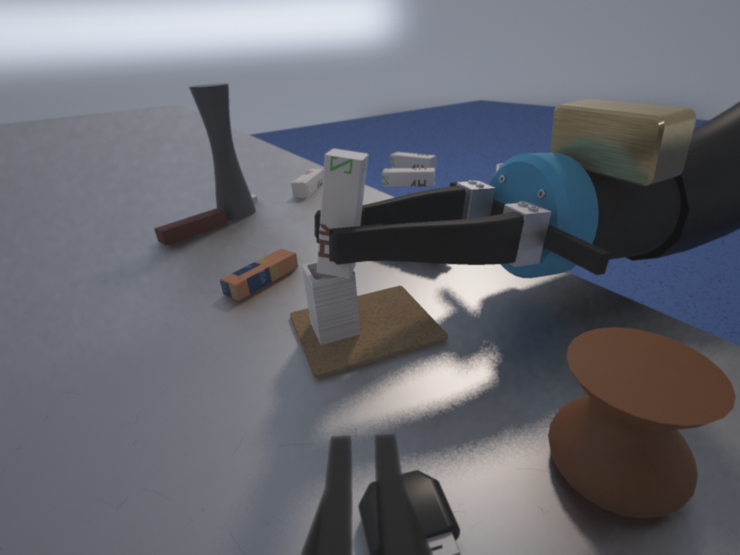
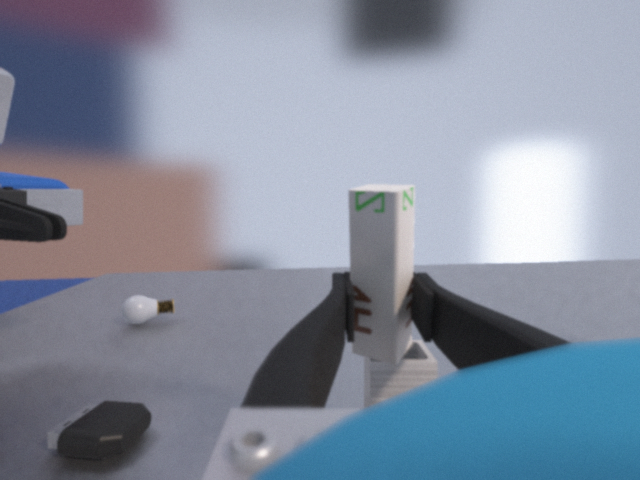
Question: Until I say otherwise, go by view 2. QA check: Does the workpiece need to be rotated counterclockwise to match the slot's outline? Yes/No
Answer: Yes

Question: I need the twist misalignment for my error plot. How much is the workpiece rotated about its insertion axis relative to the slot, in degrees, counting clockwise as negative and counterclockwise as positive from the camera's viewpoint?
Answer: -30°

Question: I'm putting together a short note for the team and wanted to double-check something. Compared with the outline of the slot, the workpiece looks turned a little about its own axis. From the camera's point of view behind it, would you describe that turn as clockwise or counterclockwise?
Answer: Clockwise

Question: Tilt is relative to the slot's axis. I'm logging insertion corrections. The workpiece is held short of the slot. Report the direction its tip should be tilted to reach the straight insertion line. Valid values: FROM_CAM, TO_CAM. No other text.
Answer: TO_CAM

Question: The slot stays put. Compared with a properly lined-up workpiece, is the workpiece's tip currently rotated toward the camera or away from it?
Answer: The tip is rotated 10° away from the camera.

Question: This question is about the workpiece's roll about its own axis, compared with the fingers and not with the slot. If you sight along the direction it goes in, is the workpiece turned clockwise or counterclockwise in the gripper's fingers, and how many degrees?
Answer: Clockwise, 30 degrees

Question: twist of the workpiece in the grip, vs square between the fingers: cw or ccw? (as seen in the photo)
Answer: cw

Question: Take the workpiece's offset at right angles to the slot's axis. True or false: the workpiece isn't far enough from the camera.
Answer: True

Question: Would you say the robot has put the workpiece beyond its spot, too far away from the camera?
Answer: No

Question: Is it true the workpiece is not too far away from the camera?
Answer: Yes

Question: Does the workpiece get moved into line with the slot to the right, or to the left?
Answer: right

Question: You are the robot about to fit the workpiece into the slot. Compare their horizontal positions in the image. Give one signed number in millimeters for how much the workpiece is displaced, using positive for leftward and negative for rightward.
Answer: +5.8 mm

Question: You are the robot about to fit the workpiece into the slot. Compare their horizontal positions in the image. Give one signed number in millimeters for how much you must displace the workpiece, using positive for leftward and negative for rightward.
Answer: -5.8 mm
